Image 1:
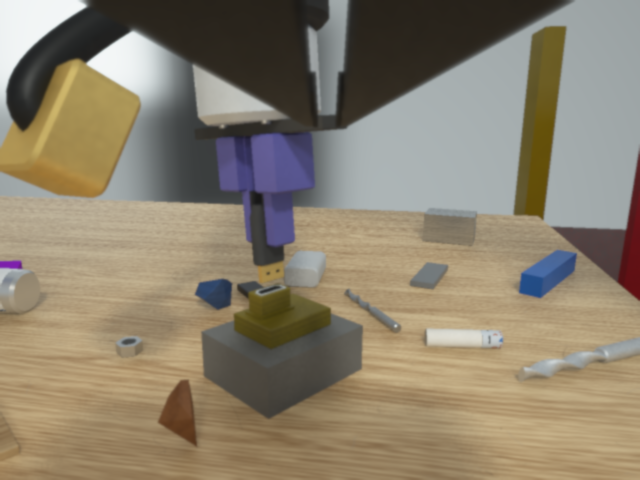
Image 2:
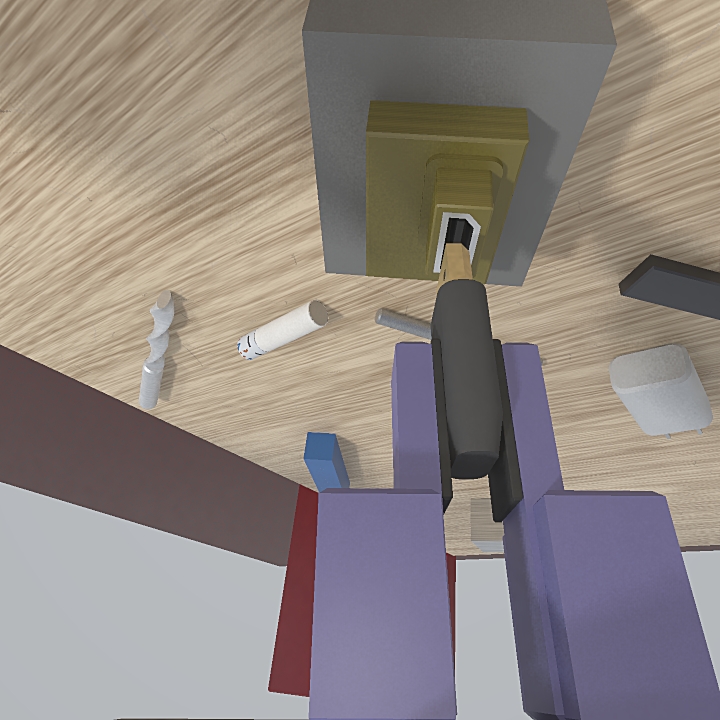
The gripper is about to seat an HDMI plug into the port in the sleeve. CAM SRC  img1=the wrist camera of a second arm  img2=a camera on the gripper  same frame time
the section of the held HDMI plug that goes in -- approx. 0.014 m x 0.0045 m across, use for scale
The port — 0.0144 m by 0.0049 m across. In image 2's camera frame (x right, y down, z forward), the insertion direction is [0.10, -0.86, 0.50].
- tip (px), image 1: x=270, y=279
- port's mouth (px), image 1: x=269, y=289
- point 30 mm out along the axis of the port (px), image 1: x=268, y=232
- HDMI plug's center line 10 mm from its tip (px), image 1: x=269, y=260
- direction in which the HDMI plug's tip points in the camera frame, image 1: [0.06, 0.98, 0.19]
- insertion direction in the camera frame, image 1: [-0.01, 0.97, 0.25]
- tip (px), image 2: x=452, y=268
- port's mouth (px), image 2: x=456, y=245
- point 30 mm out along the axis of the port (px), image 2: x=455, y=382
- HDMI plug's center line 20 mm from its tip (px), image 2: x=461, y=359
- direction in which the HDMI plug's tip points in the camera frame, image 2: [0.01, -0.86, 0.51]
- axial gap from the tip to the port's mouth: 5.5 mm
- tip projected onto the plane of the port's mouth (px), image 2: x=452, y=246
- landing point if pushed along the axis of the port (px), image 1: x=270, y=289
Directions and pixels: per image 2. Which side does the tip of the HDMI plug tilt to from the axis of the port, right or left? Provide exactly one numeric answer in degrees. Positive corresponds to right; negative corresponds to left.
-5
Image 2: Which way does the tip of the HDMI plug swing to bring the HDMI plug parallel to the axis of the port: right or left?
right
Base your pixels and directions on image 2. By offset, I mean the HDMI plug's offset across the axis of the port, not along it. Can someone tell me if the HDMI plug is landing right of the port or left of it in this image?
It's landing left of it.
